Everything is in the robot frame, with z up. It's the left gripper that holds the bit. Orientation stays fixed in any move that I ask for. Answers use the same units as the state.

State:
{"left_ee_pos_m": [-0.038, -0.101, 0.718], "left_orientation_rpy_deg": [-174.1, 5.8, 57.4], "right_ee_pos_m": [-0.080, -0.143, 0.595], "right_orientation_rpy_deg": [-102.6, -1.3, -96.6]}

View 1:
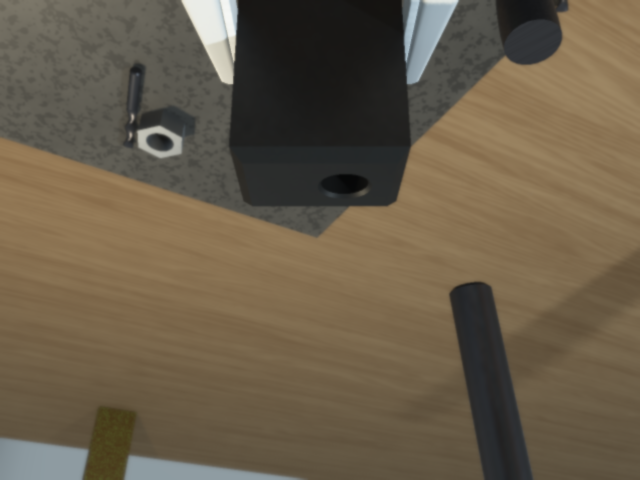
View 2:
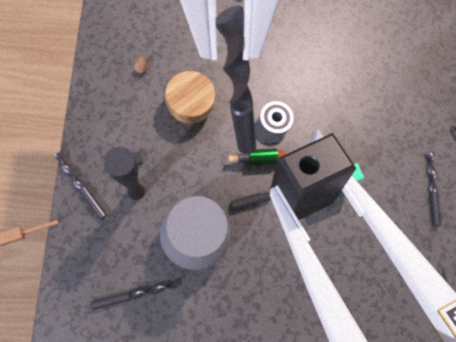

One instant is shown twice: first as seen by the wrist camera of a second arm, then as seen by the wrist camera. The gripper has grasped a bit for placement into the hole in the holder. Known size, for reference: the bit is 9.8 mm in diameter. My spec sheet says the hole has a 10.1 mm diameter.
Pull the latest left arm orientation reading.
[-174.1, 5.8, 57.4]
